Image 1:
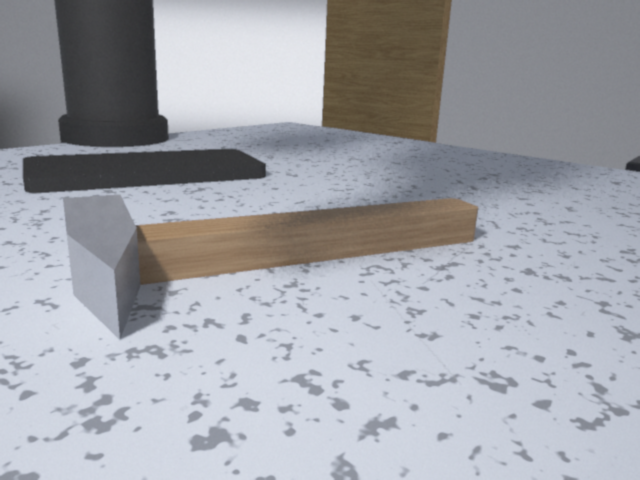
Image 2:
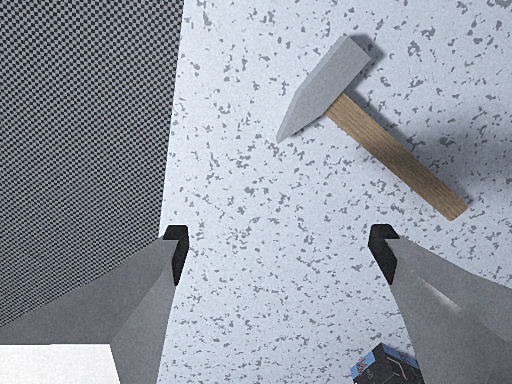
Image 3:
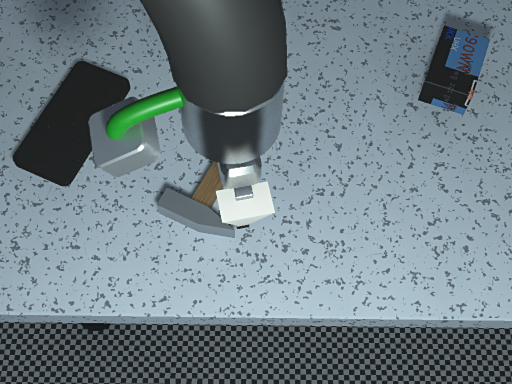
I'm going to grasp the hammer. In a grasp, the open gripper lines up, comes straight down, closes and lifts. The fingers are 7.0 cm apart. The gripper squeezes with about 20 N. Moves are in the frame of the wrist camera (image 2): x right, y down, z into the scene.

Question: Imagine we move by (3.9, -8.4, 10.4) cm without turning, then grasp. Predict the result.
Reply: It's held firmly, and lifts cleanly.

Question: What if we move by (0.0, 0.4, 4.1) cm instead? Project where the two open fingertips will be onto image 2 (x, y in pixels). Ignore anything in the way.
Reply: (205, 233) and (341, 233)

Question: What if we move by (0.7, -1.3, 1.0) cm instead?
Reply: (211, 201) and (378, 200)
